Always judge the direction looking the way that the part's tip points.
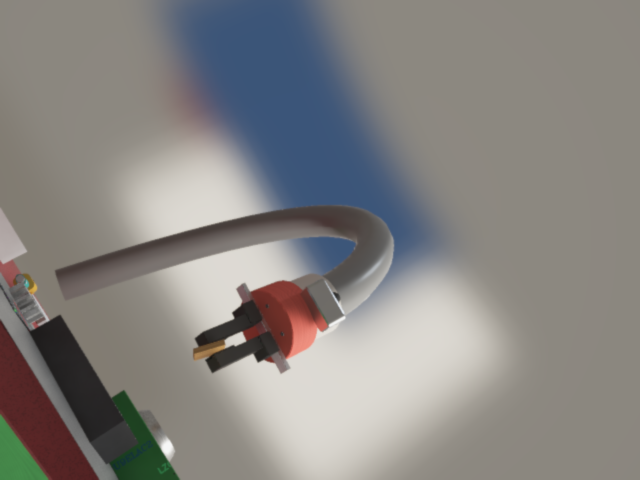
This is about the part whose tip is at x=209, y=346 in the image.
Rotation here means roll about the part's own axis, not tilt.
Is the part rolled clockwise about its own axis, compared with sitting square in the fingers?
No
